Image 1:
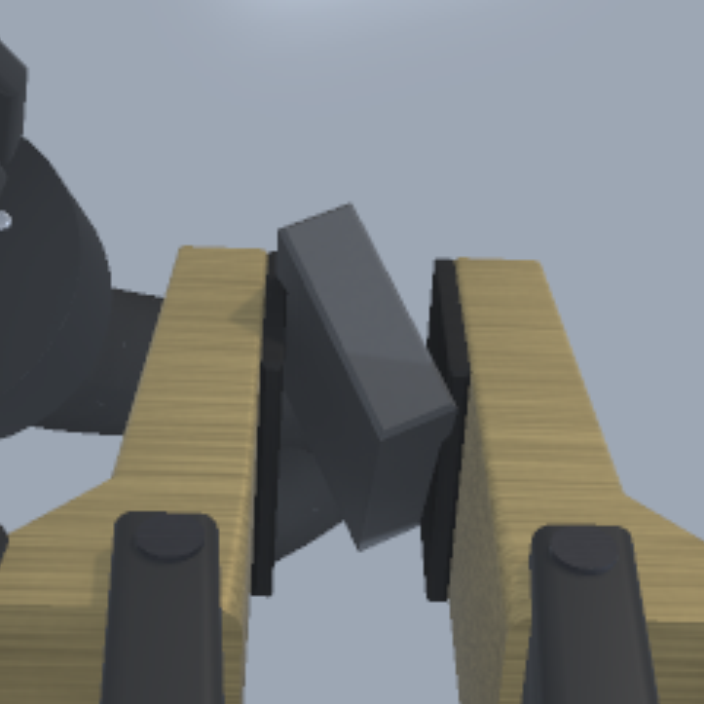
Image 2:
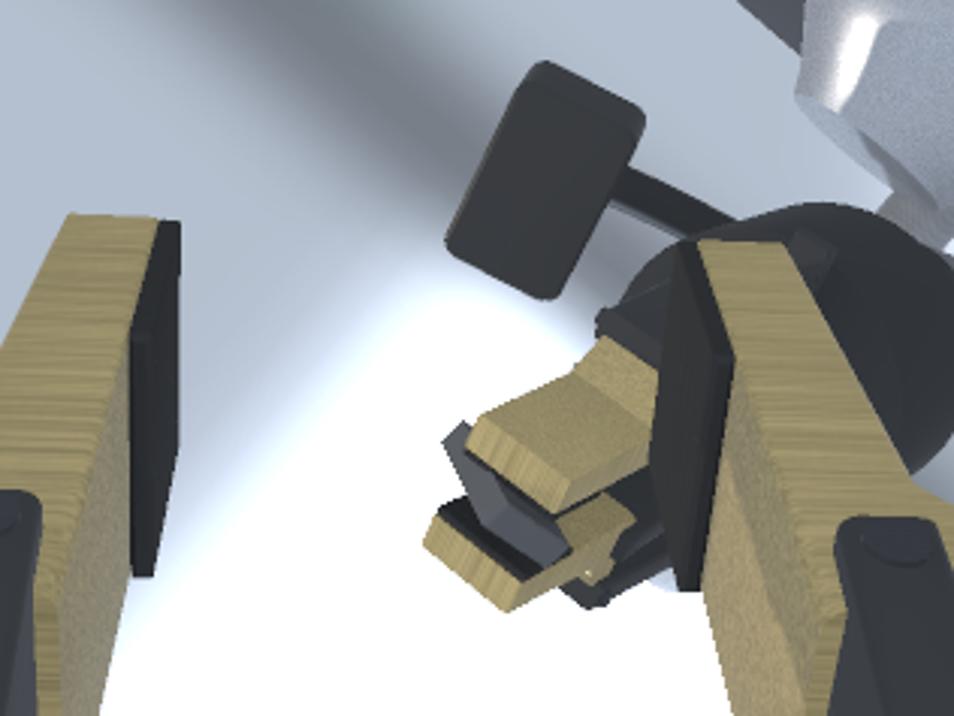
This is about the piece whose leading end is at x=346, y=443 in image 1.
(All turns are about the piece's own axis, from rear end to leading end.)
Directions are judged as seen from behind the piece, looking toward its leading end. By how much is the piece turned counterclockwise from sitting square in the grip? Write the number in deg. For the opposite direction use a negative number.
25

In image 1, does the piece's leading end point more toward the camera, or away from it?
Away
